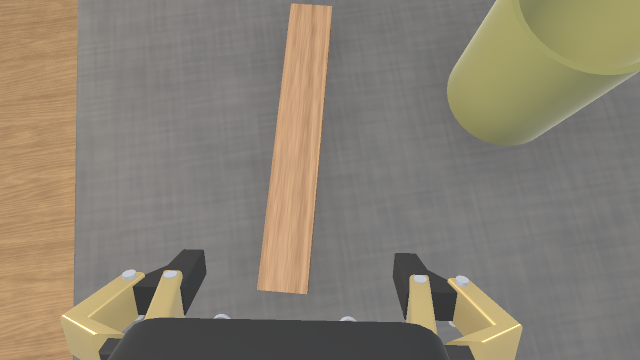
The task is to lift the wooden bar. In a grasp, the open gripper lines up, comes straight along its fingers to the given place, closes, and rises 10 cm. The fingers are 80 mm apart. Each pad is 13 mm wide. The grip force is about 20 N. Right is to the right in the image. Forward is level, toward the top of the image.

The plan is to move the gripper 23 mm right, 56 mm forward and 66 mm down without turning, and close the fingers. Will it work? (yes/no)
no
